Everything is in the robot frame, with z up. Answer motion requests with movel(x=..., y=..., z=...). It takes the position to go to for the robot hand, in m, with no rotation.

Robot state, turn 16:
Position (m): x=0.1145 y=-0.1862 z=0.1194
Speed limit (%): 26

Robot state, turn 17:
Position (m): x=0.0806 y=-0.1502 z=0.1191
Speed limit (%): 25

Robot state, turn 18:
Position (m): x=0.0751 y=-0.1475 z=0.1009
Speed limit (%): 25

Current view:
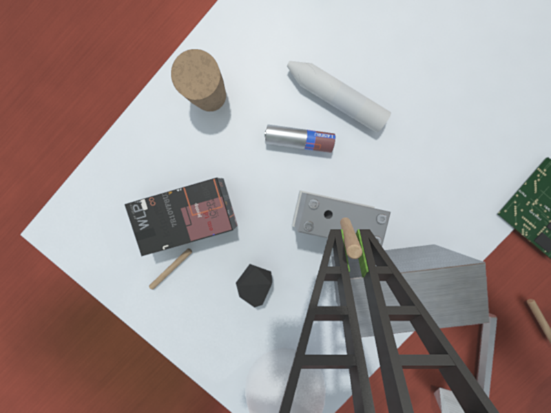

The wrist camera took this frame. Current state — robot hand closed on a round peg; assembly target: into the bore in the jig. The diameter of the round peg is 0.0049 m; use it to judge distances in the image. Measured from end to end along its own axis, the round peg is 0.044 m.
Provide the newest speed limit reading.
25%

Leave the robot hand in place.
movel(x=0.0751, y=-0.1475, z=0.1009)
